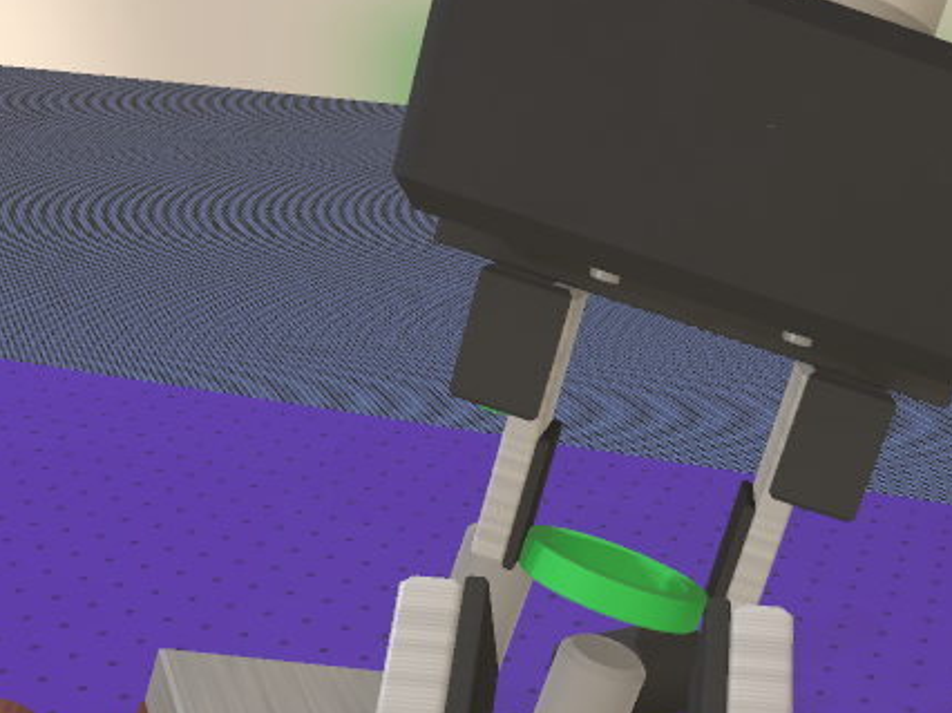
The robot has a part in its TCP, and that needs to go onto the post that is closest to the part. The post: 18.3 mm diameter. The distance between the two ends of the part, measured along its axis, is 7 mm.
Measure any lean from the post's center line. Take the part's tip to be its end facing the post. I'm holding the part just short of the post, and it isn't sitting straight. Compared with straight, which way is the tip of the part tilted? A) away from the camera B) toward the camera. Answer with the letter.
B

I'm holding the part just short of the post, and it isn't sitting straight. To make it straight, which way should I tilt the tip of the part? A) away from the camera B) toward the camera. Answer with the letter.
A

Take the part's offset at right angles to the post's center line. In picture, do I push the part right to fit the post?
Yes

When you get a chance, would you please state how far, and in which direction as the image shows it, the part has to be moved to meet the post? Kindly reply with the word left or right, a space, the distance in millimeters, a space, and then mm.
right 3.9 mm
